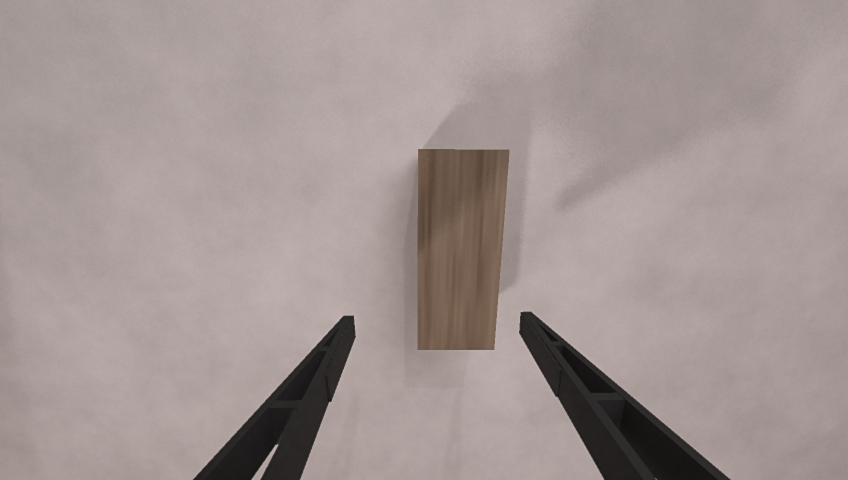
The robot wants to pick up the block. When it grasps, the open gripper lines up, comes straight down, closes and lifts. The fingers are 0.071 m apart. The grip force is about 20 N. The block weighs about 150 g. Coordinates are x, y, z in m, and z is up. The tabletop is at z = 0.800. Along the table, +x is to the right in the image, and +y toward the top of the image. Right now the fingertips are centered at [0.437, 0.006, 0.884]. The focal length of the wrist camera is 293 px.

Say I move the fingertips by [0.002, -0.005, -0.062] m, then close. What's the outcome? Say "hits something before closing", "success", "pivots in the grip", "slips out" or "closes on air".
success
